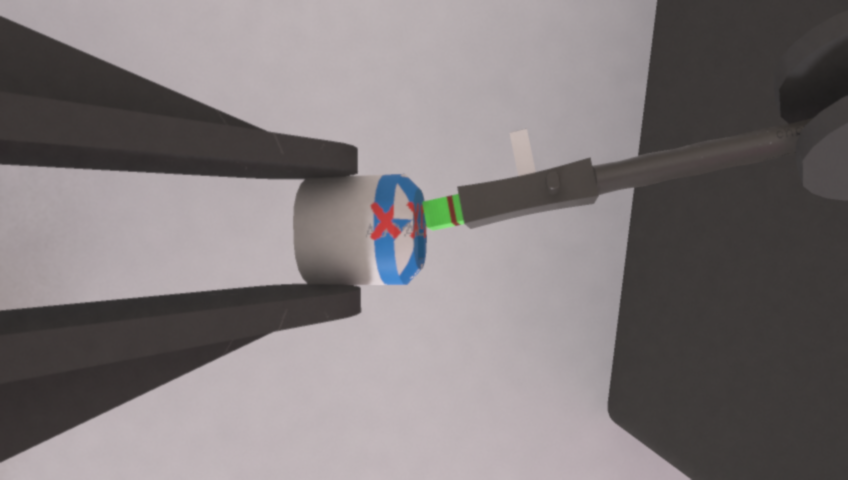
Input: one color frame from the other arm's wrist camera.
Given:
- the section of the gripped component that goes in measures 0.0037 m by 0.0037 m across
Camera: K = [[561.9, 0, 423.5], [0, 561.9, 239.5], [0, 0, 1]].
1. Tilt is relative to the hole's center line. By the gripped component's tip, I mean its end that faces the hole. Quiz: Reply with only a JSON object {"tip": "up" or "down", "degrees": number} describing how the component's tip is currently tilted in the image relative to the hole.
{"tip": "down", "degrees": 10}
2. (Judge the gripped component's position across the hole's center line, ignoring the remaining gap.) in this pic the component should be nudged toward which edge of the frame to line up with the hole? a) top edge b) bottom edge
b
